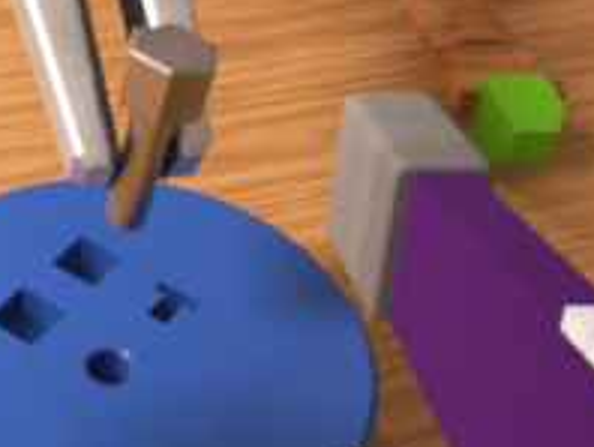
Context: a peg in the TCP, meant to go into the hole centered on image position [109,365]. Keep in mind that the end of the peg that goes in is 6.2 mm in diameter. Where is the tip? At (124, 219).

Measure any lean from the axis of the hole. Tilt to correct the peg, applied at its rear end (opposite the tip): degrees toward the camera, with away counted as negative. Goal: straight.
2°
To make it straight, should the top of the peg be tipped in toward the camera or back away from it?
It should be tipped 2 degrees in toward the camera.
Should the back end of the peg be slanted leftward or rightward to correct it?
It should be slanted leftward.
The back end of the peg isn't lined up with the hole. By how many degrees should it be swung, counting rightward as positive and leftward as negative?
-9°
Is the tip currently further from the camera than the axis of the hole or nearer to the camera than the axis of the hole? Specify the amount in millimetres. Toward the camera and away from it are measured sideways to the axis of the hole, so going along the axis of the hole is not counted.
7.0 mm further
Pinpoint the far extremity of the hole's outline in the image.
(111, 348)
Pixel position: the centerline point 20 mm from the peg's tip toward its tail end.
(155, 111)
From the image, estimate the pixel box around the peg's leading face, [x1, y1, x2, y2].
[107, 208, 141, 231]
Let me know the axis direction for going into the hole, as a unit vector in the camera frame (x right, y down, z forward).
[0.00, 0.76, 0.65]
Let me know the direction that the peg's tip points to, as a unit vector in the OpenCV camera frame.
[-0.15, 0.77, 0.62]
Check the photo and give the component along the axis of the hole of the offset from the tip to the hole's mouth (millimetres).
25.0
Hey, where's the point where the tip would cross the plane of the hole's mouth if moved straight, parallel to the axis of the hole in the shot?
(114, 333)
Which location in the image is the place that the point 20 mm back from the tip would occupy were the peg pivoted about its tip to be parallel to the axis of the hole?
(133, 112)
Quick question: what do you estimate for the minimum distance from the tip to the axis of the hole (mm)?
7.0
